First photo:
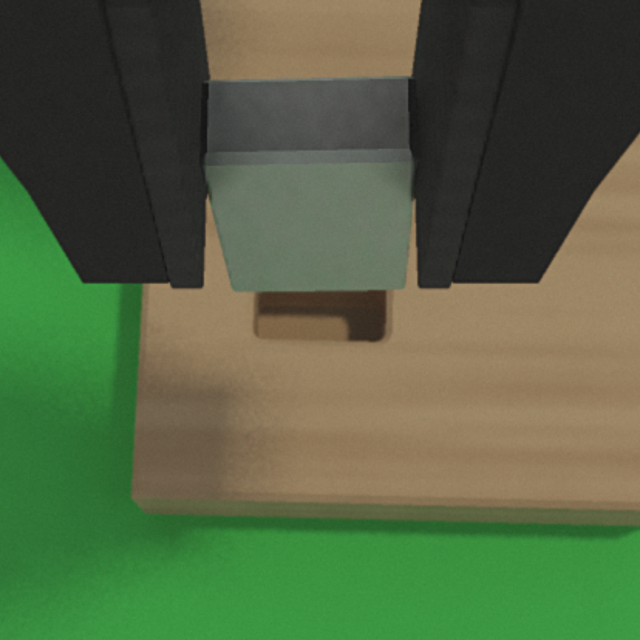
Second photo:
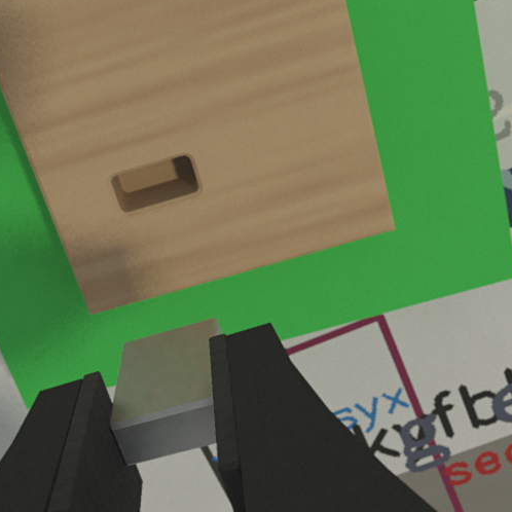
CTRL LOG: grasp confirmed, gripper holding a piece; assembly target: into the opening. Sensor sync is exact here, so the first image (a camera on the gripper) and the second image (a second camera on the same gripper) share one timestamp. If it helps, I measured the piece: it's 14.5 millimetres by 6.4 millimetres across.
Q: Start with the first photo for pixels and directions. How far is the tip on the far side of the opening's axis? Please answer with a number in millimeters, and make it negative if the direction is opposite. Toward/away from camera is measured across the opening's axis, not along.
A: -10.2
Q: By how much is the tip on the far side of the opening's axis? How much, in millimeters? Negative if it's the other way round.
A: -10.2
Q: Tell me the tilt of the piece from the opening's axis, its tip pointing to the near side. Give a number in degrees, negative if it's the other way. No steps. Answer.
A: 4
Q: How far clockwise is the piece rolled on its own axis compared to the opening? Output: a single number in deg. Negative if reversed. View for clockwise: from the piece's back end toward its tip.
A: -1
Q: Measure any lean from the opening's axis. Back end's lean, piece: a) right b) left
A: b
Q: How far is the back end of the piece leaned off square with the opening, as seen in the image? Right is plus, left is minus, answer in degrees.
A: -2°
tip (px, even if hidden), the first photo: (318, 258)
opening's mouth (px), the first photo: (319, 306)
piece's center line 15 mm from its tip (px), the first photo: (311, 167)
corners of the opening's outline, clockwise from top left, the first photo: (254, 273), (387, 276), (386, 340), (252, 337)
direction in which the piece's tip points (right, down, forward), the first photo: [0.04, 0.26, 0.96]
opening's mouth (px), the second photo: (155, 185)
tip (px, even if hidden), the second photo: (176, 346)
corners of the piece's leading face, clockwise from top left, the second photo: (127, 343), (213, 319), (224, 350), (139, 373)
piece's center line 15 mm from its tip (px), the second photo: (172, 403)
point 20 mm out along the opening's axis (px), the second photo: (155, 226)
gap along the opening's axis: 42.5 mm
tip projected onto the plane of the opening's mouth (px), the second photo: (170, 231)
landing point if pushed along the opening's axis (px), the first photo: (317, 388)
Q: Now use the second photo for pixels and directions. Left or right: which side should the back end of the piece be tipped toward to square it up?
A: Right
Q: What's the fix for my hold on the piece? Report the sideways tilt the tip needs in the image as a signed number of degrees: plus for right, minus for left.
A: -3°
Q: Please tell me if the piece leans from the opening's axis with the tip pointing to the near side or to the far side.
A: far side
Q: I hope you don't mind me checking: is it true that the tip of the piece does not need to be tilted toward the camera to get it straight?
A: No
